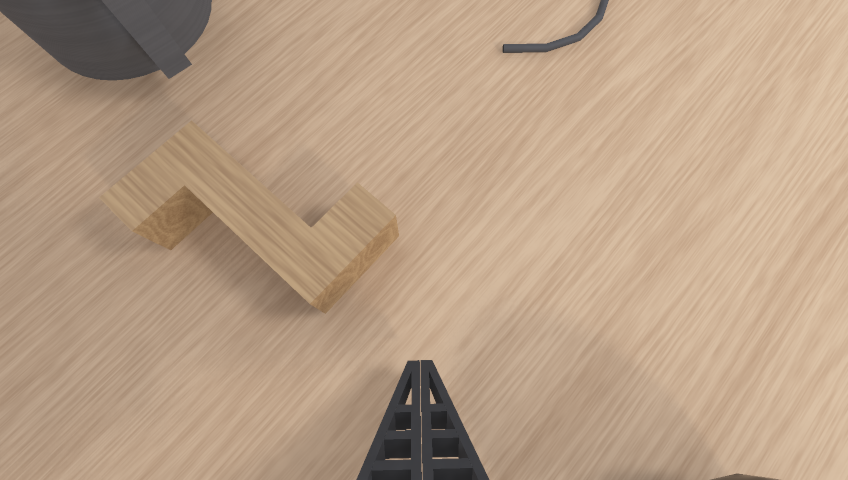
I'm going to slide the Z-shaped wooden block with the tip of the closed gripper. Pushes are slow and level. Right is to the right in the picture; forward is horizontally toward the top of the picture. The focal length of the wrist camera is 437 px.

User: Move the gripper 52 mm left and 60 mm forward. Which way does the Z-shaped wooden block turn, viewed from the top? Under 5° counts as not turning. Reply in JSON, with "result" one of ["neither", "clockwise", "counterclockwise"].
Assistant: {"result": "counterclockwise"}
